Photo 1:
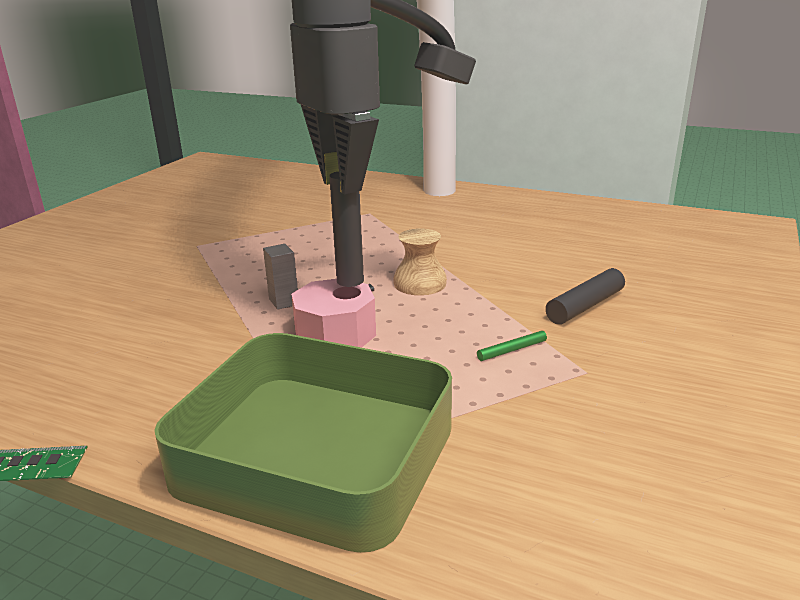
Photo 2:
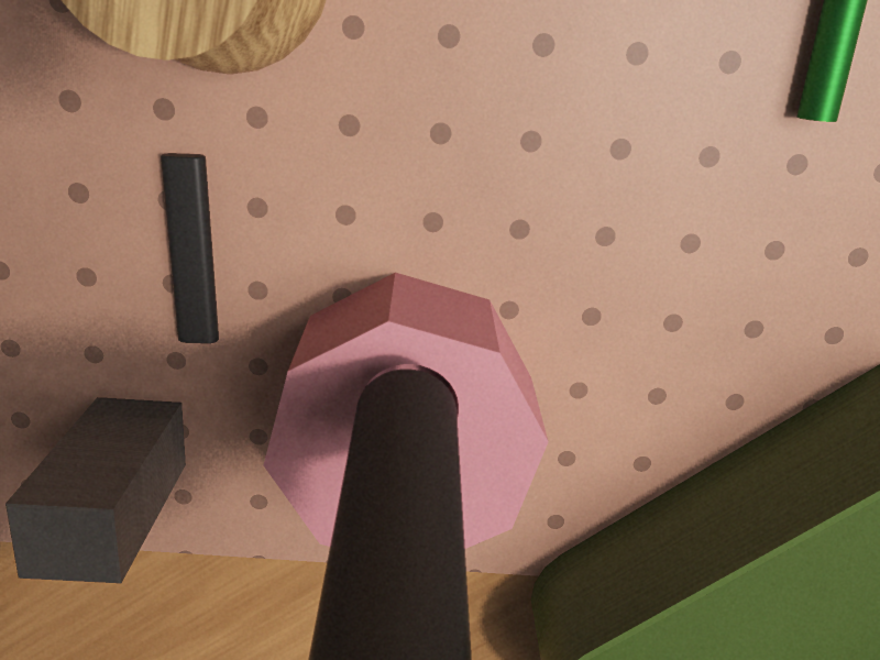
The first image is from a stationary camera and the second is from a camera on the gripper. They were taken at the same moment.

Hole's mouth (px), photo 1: [346, 292]
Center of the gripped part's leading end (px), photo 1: [350, 280]
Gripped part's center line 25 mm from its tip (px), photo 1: [348, 257]
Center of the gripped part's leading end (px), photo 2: [406, 414]
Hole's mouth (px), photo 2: [409, 409]
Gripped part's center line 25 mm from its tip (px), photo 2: [403, 466]
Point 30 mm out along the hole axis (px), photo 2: [405, 468]
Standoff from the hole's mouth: 11.5 mm
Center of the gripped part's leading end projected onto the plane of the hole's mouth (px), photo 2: [408, 394]
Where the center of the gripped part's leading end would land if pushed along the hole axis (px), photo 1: [350, 291]
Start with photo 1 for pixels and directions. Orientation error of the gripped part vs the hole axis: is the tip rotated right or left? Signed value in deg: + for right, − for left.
0
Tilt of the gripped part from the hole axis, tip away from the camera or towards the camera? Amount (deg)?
0 deg
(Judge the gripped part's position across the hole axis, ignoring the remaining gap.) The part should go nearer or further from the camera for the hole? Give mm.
Nearer, 2.3 mm.
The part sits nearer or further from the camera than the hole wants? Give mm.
Further, 2.3 mm.
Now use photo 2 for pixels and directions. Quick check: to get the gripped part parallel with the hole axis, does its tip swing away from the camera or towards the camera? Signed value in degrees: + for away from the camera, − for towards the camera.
0
